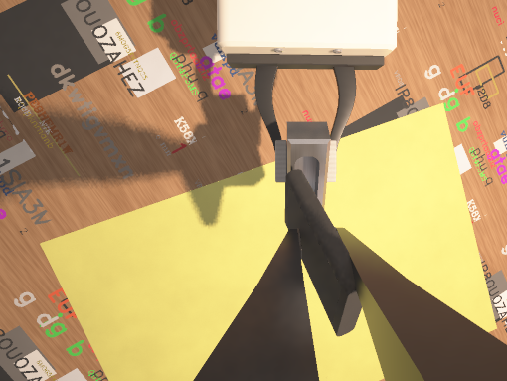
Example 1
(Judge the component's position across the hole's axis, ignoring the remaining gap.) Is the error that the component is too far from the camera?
No
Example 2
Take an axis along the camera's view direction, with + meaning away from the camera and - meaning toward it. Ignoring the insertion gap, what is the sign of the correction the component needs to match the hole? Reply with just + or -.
+
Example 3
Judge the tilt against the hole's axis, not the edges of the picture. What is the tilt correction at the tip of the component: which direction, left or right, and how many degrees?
Right, 19°
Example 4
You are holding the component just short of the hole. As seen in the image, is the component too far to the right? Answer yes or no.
No
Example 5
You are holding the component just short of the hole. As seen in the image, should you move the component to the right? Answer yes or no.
Yes
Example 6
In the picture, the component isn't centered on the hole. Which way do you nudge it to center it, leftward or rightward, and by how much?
Rightward, 8 mm
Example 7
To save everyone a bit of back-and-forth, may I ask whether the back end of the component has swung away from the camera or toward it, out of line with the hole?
Away
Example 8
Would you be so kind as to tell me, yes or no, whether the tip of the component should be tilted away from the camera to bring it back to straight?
Yes
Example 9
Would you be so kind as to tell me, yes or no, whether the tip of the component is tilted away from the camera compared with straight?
No
